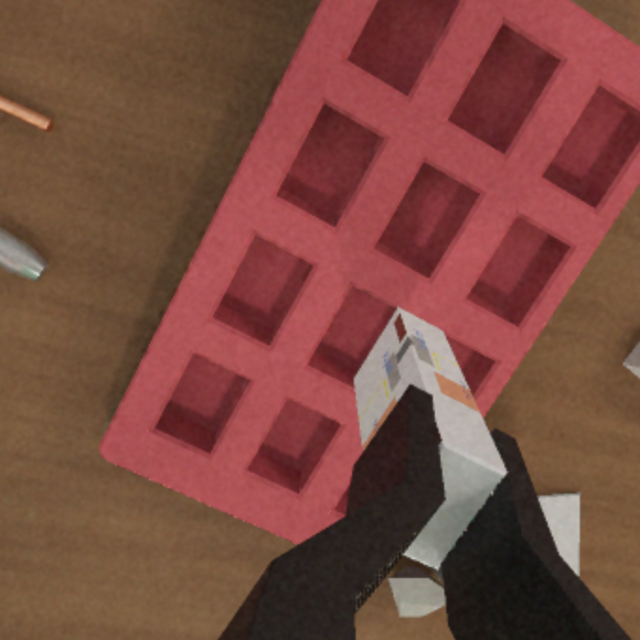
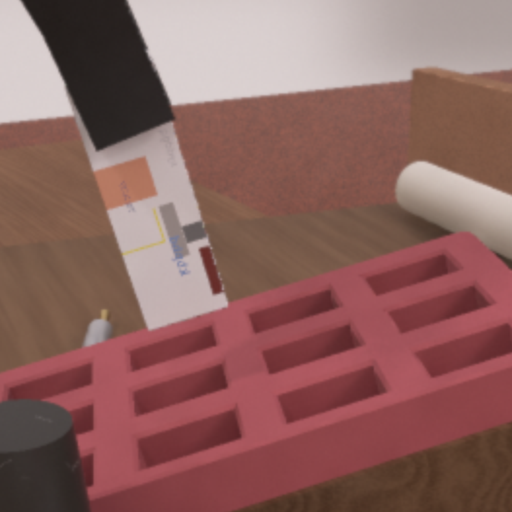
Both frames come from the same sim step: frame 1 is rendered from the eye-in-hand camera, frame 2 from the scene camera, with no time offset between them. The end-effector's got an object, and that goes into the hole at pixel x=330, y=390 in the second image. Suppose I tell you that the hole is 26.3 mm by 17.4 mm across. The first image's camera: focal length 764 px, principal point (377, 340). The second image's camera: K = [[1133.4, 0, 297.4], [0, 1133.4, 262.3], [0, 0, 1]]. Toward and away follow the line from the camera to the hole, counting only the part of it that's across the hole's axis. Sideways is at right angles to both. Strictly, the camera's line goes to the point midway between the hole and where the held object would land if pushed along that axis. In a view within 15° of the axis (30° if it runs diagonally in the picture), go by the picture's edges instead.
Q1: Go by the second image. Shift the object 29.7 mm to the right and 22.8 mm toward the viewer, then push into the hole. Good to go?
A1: Yes. It's already straight, so go ahead.
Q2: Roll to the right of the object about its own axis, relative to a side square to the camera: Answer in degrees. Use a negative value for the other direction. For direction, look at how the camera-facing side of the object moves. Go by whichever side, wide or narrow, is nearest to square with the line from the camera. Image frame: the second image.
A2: -3
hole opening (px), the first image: (518, 273)
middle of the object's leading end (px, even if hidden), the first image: (397, 354)
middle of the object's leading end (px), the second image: (187, 310)
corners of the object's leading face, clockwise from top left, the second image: (149, 313), (221, 291), (226, 307), (151, 330)
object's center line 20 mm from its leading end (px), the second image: (165, 243)
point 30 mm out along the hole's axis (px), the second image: (301, 286)
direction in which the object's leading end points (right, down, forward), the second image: [0.25, 0.89, 0.39]
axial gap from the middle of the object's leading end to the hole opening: 23.4 mm
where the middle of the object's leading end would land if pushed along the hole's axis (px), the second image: (211, 386)
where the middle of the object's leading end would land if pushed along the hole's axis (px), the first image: (391, 324)
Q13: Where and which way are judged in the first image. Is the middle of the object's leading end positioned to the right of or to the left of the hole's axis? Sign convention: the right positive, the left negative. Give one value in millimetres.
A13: -37.2
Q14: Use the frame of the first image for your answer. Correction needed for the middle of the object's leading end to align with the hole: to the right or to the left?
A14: right
